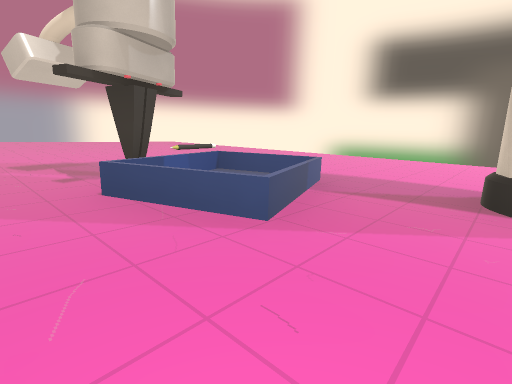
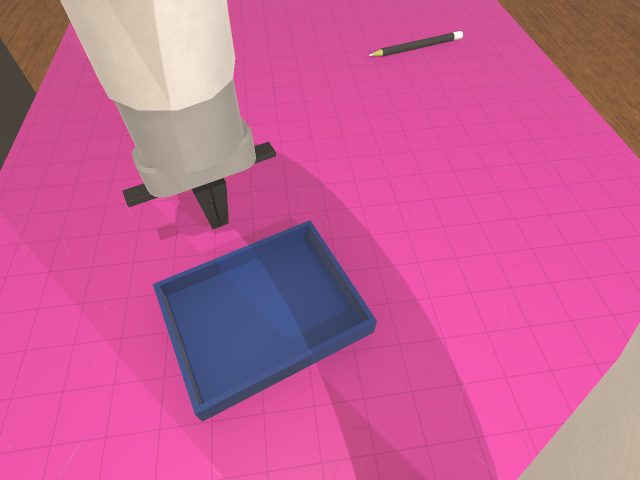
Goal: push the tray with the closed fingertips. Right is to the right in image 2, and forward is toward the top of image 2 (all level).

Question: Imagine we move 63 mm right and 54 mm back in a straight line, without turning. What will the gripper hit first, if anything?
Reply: The tray
